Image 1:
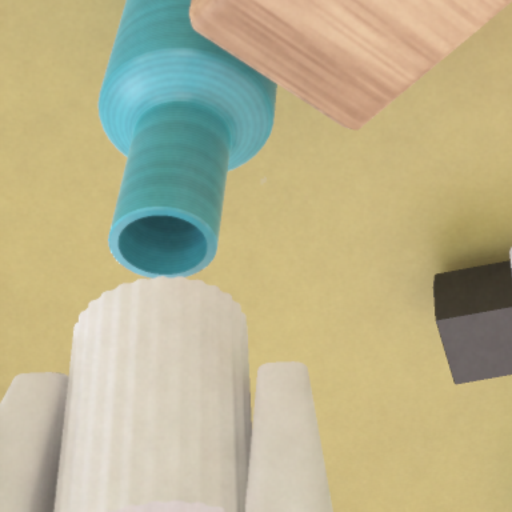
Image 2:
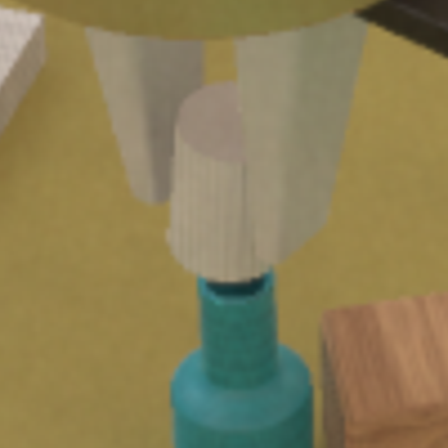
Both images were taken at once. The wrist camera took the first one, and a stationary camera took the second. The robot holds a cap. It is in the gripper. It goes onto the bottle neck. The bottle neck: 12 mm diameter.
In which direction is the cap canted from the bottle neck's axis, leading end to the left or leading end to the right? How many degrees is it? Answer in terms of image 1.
Left, 6.2 degrees

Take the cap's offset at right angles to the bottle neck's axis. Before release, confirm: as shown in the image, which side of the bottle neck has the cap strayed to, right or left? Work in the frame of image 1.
Right

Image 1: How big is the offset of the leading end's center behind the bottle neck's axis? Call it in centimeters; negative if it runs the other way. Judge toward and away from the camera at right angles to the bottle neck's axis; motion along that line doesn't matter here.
0.24

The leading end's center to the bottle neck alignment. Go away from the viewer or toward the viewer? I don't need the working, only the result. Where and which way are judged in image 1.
Toward
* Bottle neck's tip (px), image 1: [163, 245]
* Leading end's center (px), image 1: [161, 332]
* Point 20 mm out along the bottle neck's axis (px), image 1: [134, 399]
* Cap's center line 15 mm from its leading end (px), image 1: [158, 458]
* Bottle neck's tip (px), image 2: [236, 277]
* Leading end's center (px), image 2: [227, 240]
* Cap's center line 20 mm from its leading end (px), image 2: [234, 145]
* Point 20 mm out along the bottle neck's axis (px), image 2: [231, 178]
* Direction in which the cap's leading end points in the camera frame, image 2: [-0.13, 0.77, 0.62]
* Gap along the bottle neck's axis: 1.00 cm
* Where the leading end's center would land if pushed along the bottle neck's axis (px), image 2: [230, 289]
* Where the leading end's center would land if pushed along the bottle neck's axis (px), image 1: [174, 261]

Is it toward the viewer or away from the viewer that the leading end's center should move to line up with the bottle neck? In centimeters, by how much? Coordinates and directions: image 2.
Away, 0.27 cm
